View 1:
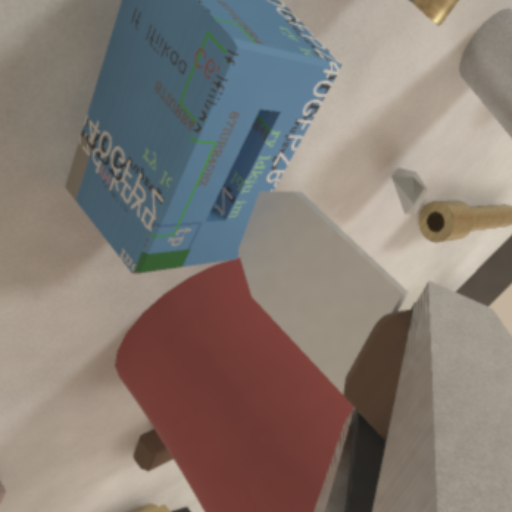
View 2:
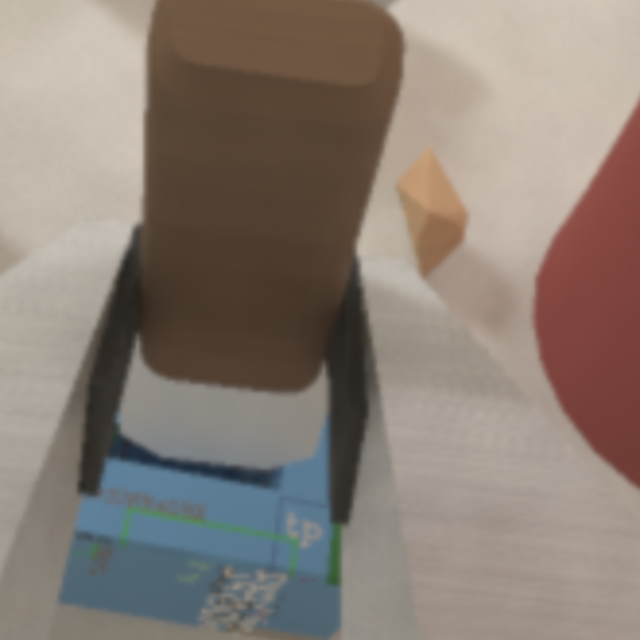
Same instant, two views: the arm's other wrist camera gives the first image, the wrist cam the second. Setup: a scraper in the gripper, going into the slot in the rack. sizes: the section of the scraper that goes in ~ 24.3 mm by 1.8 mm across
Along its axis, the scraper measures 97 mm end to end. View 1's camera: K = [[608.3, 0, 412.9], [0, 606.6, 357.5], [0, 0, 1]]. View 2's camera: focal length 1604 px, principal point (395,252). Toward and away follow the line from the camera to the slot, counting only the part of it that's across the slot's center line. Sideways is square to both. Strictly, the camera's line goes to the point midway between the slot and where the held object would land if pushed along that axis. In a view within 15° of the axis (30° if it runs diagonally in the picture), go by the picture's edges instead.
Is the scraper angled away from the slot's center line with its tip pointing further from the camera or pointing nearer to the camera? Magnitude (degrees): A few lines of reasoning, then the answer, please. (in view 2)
Tip at (215,460)
50 mm back along its center line: (240,293)
If it were straight, that would be at (308,275)
The difference has a component of 42.8 px nearer to the camera
At about 8.2 px/mm, that's 42.8 / 8.2 = 5.2 mm
Its back end leans asin(5.2 / 50) = 6° that way, so its tip points further from the camera
So: 6° further
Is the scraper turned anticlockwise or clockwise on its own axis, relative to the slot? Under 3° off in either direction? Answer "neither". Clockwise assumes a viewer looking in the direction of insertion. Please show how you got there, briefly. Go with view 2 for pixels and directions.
Across its tip, its midline runs from (162,453) to (268,466)
Matched to the slot, that would run from (163,452) to (267,467)
So it's rolled about 1° anticlockwise
So: neither
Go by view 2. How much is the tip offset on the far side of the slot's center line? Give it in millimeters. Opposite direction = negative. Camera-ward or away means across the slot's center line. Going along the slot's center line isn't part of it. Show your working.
View 2: tip at (215,460), slot at (184,454)
View 1: tip at (250,221), slot at (241,169)
Let g be the gap along the axis, d the offset away from view 2's camera, and s the offset to the right in view 2
s ≈ 4.1 mm
In view 2 it looks 0.9 mm out along the axis: 0.42 g + 0.91 d - 0.02 s = 0.9
In view 1 it looks 8.2 mm out along the axis: 0.83 g + 0.53 d + 0.19 s = 8.2
Solving: g = 11.7 mm, d = -4.3 mm
So: -4.3
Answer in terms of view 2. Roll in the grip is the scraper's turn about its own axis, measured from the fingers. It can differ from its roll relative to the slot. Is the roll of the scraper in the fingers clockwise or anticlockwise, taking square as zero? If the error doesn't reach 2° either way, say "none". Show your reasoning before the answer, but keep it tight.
Across its tip, its midline runs from (162,453) to (268,466)
Square in the fingers, that would run from (162,453) to (268,466)
So it's rolled about 0°
So: none
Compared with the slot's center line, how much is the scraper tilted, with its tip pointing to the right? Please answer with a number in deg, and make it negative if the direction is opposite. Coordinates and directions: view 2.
6
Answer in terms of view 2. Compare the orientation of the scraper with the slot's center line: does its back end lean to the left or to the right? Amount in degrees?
6° left
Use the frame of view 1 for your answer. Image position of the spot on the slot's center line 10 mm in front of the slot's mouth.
(270,203)
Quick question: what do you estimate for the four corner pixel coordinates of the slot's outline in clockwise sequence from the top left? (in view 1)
(259,109), (280,111), (225,220), (205,221)
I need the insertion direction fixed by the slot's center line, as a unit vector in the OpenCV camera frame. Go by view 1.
[-0.64, -0.74, 0.20]
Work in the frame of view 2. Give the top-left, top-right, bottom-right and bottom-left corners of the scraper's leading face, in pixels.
(163,450), (268,463), (267,469), (162,457)
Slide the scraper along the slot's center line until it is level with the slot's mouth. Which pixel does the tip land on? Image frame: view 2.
(198,493)
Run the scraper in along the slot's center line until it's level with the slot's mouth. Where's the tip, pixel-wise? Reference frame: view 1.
(215,180)
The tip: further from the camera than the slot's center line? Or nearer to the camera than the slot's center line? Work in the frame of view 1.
Nearer
